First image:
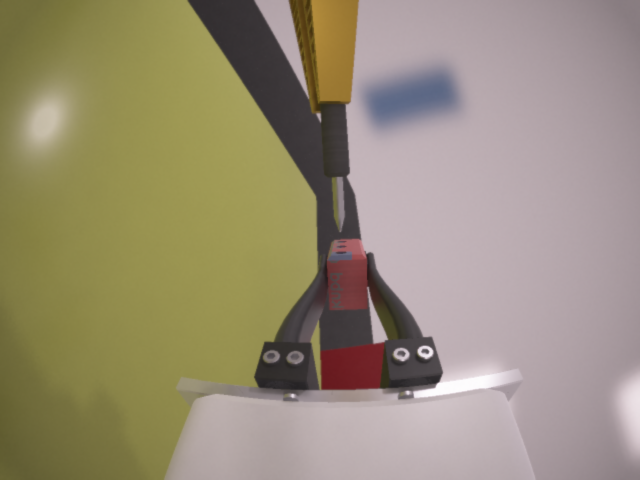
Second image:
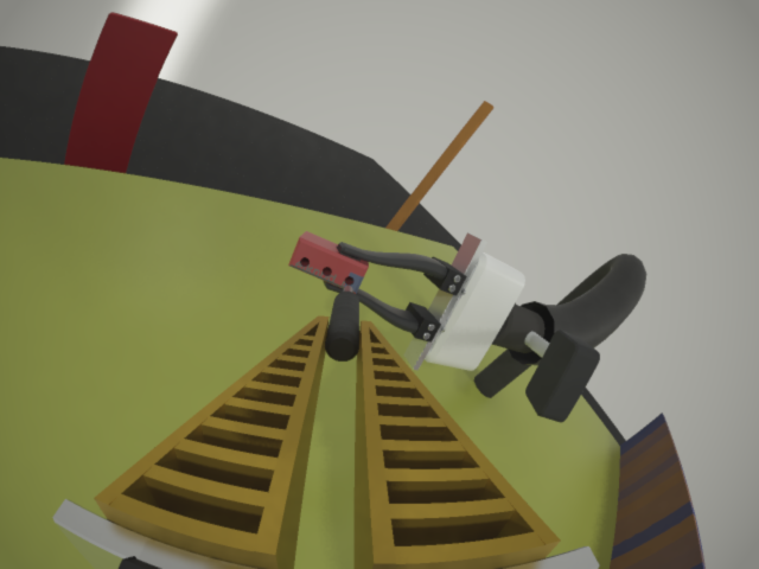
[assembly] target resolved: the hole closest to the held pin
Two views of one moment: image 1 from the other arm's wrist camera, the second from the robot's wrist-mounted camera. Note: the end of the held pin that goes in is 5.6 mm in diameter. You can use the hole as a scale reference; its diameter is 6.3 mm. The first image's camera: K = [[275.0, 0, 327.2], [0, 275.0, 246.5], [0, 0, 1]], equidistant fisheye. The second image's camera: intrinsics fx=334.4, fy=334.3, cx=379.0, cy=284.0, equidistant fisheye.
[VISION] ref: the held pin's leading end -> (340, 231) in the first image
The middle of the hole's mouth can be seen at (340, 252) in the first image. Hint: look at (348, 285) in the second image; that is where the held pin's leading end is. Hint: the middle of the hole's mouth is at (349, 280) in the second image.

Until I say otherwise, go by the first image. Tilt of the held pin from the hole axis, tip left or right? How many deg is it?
0°

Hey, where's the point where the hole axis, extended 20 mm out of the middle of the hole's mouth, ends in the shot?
(339, 216)

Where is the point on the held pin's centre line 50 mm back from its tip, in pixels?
(334, 138)

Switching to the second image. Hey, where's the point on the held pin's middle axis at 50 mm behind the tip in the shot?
(345, 316)

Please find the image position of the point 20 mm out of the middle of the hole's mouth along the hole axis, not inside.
(348, 290)

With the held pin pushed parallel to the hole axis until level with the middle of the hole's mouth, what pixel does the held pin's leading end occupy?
(349, 280)

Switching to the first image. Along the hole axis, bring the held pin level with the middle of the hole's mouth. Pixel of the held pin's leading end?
(341, 252)
